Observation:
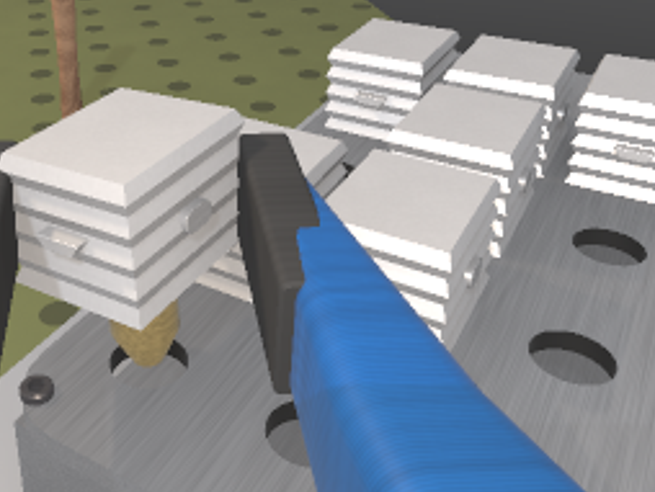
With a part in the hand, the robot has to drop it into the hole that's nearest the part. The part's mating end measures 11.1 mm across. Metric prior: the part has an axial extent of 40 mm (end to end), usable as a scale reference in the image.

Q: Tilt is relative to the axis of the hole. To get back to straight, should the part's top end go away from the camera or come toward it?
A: Toward
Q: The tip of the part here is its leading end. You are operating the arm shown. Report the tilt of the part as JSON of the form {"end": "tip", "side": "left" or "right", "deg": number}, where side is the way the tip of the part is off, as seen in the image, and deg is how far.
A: {"end": "tip", "side": "right", "deg": 3.1}
